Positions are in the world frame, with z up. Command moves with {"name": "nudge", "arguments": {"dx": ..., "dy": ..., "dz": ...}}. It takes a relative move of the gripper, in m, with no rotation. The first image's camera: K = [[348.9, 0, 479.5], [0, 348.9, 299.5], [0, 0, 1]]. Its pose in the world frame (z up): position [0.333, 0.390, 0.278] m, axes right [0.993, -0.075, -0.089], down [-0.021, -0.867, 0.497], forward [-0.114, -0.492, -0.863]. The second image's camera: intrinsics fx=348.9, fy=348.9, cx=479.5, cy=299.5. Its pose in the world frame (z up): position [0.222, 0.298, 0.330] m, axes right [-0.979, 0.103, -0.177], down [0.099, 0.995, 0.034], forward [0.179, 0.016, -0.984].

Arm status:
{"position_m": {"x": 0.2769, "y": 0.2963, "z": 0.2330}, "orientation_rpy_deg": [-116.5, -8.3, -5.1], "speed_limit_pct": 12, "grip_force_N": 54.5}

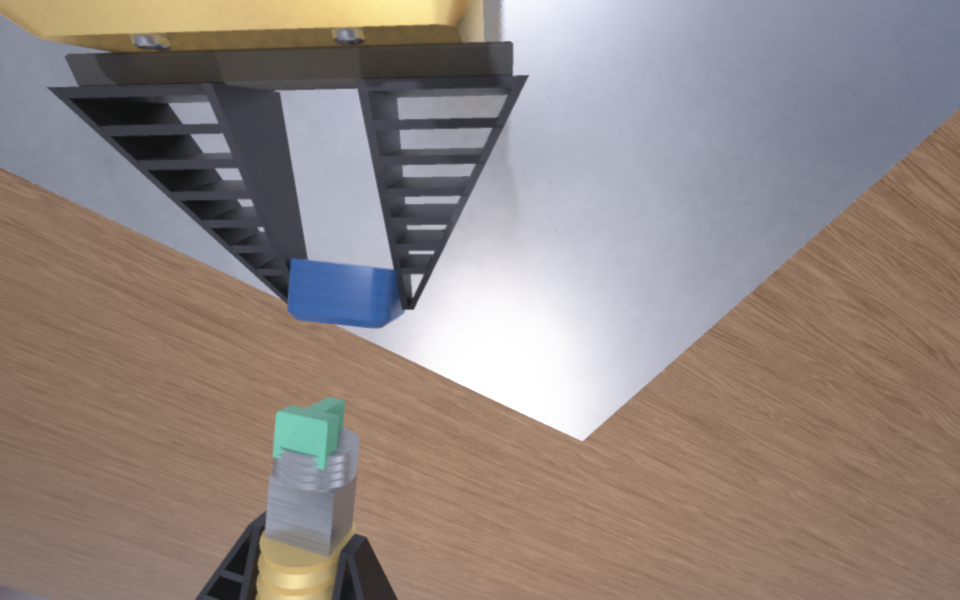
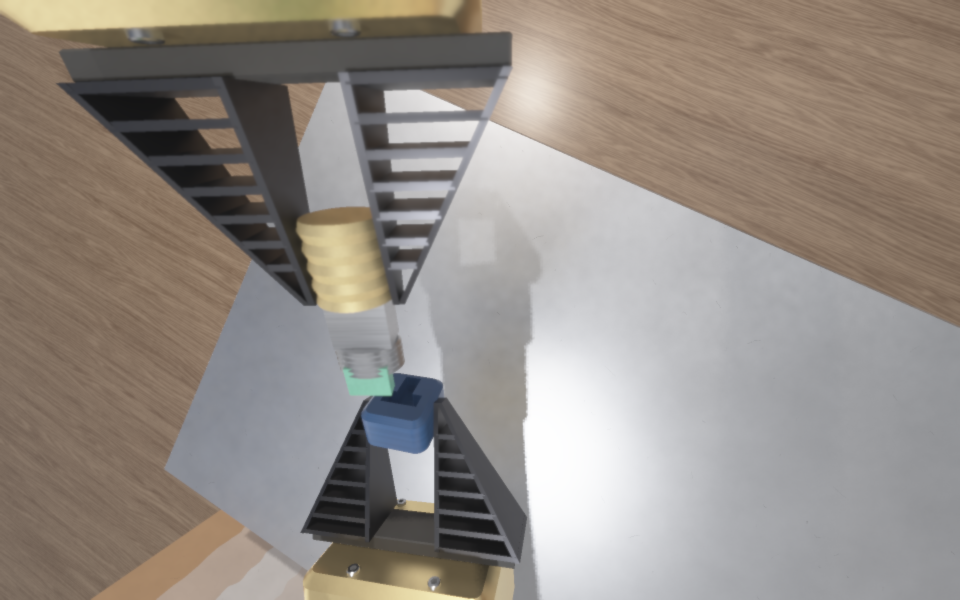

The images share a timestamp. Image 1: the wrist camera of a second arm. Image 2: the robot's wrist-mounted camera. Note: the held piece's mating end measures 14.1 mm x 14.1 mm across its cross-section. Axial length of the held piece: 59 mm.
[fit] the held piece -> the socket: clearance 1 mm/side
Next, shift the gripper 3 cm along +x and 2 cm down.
{"name": "nudge", "arguments": {"dx": 0.0300, "dy": 0.0000, "dz": -0.0200}}
